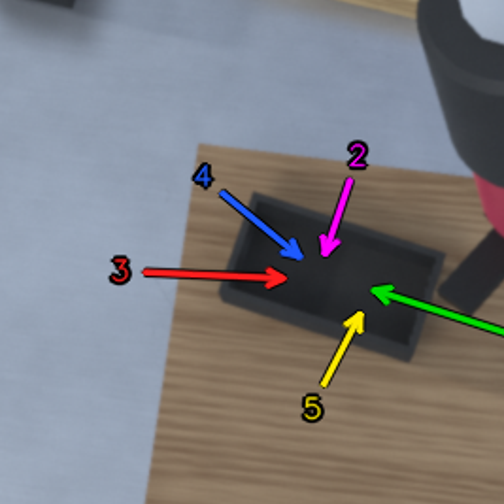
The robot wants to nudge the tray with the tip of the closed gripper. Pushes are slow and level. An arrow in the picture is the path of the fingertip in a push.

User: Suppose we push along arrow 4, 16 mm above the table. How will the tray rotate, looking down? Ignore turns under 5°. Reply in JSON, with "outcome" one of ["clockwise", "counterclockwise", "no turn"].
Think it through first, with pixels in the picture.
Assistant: The push goes from [222, 193] to [299, 256].
In the picture, it goes mostly right.
The center of mass is at [332, 279].
The push's line passes through the center of mass.
Pushing right, through the center of mass, slides it with almost no turn.
Answer: {"outcome": "no turn"}
